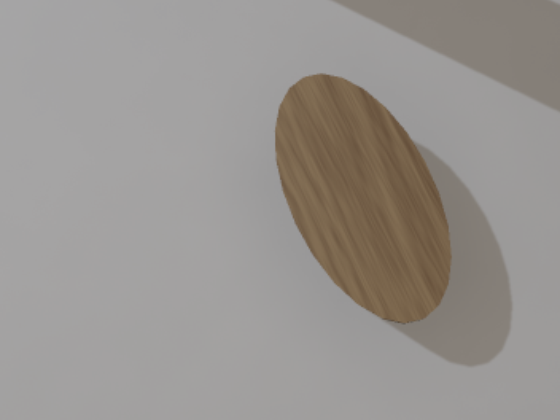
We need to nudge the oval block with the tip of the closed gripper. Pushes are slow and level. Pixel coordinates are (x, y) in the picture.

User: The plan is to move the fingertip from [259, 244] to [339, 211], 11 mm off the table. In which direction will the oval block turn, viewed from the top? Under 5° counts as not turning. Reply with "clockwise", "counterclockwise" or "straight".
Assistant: straight
